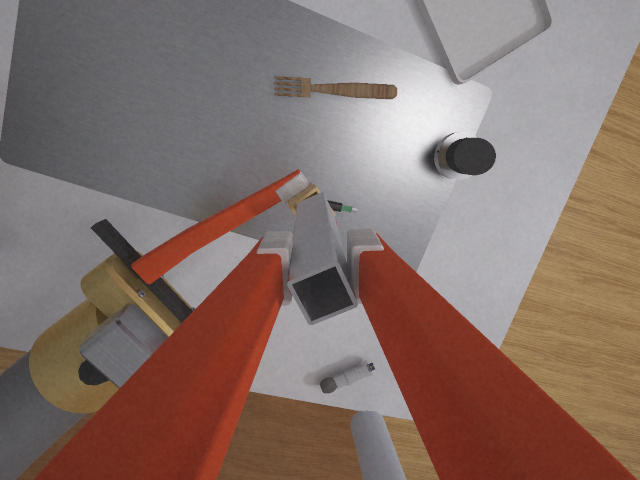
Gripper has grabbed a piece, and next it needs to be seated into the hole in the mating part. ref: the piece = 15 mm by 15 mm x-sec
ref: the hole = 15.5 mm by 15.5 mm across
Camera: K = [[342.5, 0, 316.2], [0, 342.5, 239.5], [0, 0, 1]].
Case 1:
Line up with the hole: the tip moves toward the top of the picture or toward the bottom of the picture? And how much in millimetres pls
1.9 mm down
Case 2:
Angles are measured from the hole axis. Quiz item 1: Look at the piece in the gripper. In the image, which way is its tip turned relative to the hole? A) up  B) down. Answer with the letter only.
A
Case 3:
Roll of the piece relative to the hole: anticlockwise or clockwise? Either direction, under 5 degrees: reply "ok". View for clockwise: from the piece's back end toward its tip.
clockwise
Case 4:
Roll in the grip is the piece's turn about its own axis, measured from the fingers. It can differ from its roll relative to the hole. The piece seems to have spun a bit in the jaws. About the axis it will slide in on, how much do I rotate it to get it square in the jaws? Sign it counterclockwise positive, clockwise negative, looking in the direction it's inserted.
-23°
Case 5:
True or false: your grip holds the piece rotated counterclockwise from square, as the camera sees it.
True
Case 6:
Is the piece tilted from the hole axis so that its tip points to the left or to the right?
right
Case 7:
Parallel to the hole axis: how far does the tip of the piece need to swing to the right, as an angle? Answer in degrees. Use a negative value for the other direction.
-5
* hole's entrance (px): (312, 210)
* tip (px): (315, 210)
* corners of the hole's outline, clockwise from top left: (292, 207), (316, 190), (332, 214), (308, 230)
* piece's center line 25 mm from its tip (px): (317, 225)
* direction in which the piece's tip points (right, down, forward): [-0.02, -0.34, 0.94]
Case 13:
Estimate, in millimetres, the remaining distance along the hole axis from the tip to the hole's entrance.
Hard to tell when looking along the axis: about 7 to 27 mm. A side view would help.
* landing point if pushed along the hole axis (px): (313, 207)
